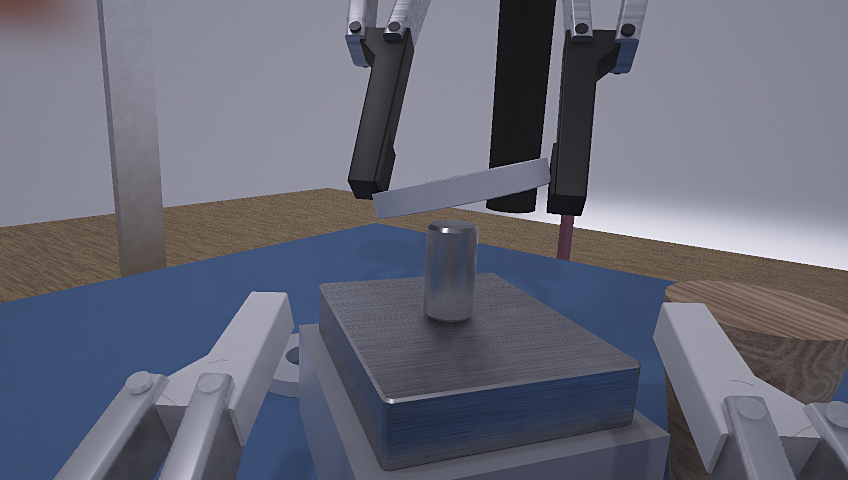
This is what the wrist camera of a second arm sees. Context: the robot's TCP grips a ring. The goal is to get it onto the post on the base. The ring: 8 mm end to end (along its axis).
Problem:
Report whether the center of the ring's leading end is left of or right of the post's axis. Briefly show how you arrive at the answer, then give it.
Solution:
Leading end at (462, 199), post at (453, 224)
Gap along the axis ≈ 9.2 mm
Pushed straight on, it lands at (460, 227)
Its miss has a component of 7.8 px right
Scale that way ≈ 2.99 px/mm
Offset = 7.8 / 2.99 = 2.6 mm
=> Right
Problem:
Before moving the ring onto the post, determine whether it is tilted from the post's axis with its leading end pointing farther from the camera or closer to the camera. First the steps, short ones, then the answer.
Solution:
If it were straight, the ring would be seen about 81° from end-on
It's seen about 87° from end-on
Its tail end leans 87 - 81 = 6° farther from the camera, so its leading end points closer to the camera
=> Closer
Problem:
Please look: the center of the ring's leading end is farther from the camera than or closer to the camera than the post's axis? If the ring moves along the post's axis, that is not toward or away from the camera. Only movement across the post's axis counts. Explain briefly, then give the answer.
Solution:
Leading end at (462, 199), post at (453, 224)
Gap along the axis ≈ 9.2 mm
Pushed straight on, it lands at (460, 227)
Its miss has a component of 2.5 px closer to the camera
Scale that way ≈ 0.6 px/mm
Offset = 2.5 / 0.6 = 4.2 mm
=> Closer
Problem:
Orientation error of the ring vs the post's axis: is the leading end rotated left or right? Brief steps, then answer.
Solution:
Leading end at (462, 199)
10 mm back along its center line: (456, 169)
If it were straight, that would be at (464, 168)
The difference has a component of 8.0 px left
At about 3.09 px/mm, that's 8.0 / 3.09 = 2.6 mm
Its tail end leans asin(2.6 / 10) = 15° that way, so its leading end points right
=> Right
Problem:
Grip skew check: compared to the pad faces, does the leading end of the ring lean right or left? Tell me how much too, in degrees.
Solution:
Right, 16°
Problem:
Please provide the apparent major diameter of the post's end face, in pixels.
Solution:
44 px
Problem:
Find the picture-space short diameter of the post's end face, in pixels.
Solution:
9 px
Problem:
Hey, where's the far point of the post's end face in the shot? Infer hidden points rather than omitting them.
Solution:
(453, 219)
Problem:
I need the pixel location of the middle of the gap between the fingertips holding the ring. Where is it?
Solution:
(462, 197)
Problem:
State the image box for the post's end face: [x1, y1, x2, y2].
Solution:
[431, 219, 475, 228]
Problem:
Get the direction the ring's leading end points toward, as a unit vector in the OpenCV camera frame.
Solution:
[0.21, 0.97, 0.11]
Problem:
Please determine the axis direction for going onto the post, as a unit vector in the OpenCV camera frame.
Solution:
[-0.04, 0.97, 0.23]
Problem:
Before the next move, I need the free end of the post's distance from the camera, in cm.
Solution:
18.2 cm
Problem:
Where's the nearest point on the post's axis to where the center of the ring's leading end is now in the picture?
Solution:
(454, 197)
